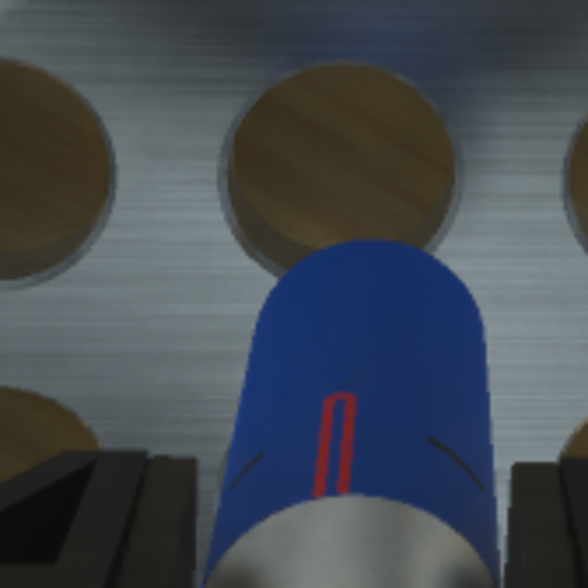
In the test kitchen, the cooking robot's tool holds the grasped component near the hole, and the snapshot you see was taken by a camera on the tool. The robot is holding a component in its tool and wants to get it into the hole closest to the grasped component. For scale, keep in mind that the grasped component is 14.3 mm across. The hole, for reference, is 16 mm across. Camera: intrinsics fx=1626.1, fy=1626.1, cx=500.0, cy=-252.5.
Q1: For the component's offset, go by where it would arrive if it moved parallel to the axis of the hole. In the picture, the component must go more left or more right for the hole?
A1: More left

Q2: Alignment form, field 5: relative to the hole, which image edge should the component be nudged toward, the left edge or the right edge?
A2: Left edge

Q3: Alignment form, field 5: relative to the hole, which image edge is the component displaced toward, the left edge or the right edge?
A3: Right edge

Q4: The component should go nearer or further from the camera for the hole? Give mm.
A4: Nearer, 4.7 mm.

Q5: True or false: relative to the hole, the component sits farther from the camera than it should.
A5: True

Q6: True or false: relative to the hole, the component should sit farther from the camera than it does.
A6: False
